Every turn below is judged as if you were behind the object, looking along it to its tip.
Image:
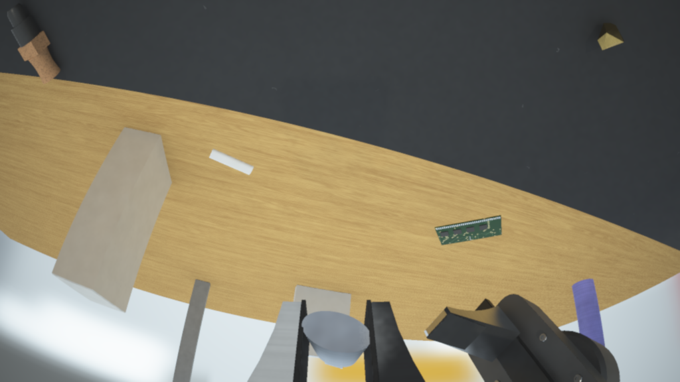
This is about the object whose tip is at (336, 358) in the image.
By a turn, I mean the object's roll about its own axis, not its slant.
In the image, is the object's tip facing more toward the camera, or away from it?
away
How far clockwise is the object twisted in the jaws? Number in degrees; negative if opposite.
+17
